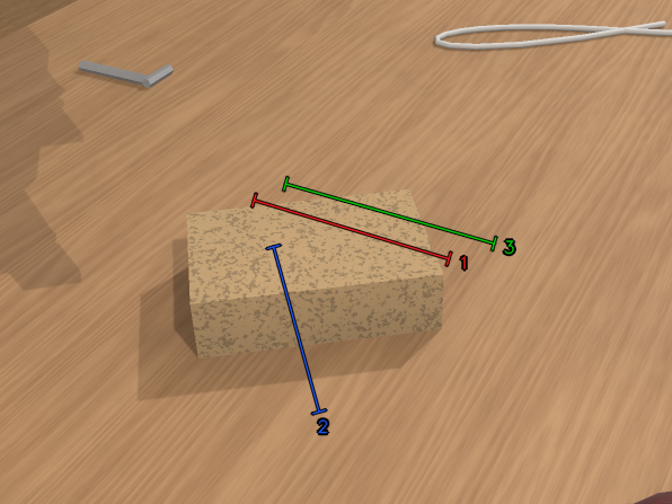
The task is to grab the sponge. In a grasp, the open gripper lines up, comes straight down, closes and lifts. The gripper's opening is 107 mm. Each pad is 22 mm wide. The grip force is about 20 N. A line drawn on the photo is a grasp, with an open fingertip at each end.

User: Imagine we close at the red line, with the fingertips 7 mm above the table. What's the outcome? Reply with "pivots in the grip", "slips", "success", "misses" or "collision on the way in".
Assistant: slips
